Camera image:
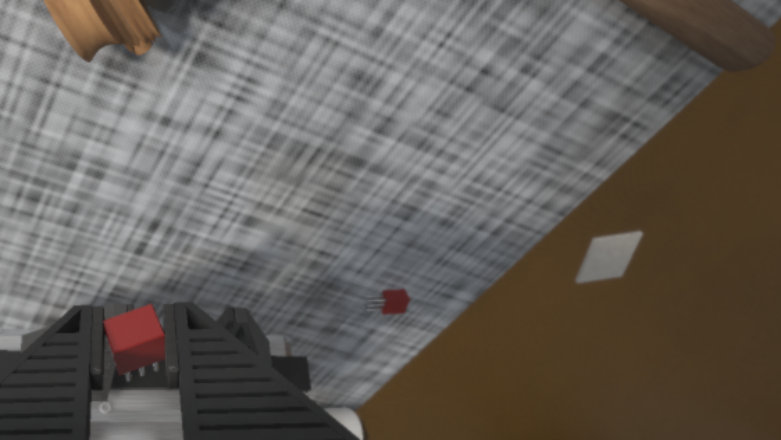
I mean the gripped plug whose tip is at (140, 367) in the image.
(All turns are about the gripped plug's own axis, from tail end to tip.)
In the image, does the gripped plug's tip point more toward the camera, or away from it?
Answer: Away

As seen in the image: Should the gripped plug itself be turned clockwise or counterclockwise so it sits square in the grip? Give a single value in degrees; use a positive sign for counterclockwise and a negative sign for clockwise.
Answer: -18

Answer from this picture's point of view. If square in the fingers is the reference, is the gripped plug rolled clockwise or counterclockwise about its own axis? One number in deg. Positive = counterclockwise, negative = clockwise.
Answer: +18
